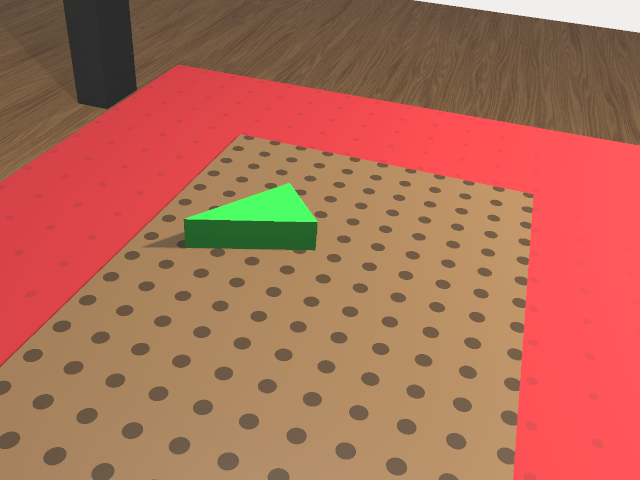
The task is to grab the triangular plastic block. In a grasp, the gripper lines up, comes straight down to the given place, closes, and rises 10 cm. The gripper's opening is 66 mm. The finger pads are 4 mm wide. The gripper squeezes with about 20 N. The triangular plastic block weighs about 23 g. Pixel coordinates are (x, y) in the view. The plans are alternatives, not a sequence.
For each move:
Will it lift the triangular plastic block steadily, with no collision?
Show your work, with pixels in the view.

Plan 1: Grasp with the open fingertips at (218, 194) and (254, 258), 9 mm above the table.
Way in: clear.
The fingers overlap it by 9 mm from their tips.
Width at the pads: 19 mm
Once gripped, the pads press on it about 20° from head-on.
Weight: about 23 g
Center of mass: (264, 221), 16 mm horizontally from the middle of where it's gripped
The pads can hold that.
Answer: Yes

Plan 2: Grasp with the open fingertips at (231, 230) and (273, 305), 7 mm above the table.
Way in: a finger hits the triangular plastic block at (233, 208).
Answer: No
